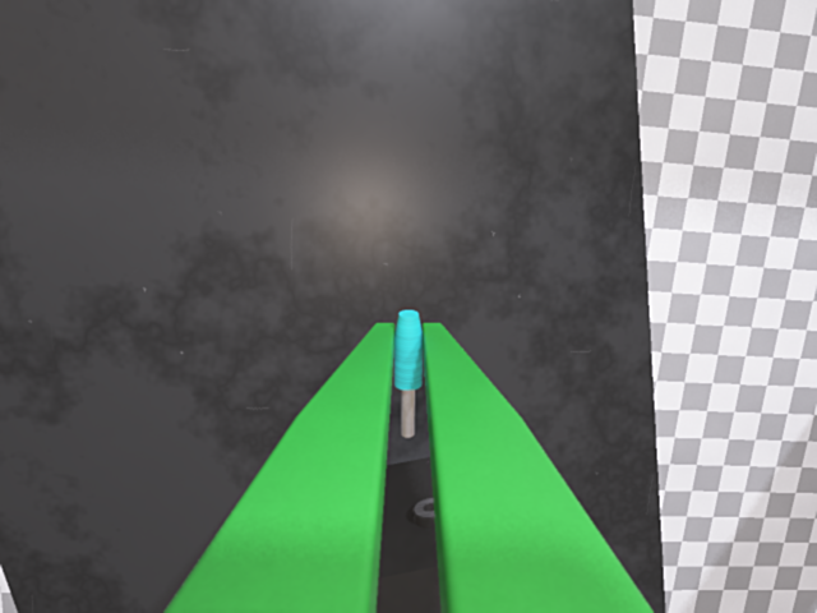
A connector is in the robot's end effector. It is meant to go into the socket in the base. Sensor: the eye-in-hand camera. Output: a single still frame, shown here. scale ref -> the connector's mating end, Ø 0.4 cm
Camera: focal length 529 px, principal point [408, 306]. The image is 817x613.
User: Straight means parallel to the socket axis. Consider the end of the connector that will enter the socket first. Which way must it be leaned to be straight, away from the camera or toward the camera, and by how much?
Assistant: Toward the camera, 10°
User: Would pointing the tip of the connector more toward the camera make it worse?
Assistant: No
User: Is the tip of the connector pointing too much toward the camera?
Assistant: No
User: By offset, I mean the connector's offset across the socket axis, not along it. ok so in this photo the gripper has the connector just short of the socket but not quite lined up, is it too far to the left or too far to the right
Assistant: too far to the left
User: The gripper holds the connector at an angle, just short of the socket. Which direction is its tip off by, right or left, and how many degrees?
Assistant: Left, 8 degrees
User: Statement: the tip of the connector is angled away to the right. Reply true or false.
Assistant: false
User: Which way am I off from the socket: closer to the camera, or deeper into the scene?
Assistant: Closer to the camera.
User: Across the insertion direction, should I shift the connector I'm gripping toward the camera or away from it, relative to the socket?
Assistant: I should shift it away from the camera.
